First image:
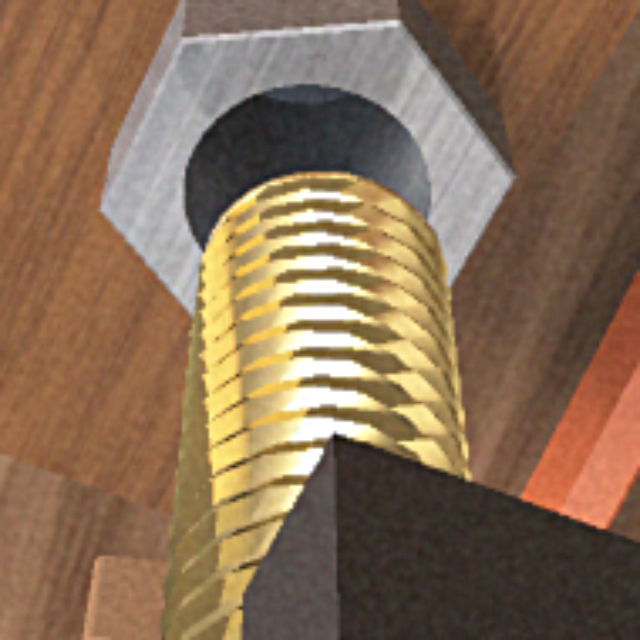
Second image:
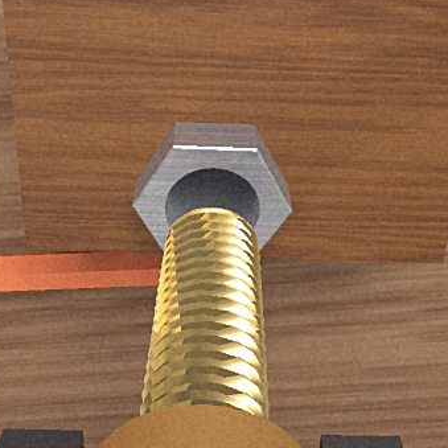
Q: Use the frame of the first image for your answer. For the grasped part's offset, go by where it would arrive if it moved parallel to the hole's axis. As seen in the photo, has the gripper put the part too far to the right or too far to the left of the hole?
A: It has put it too far to the right.
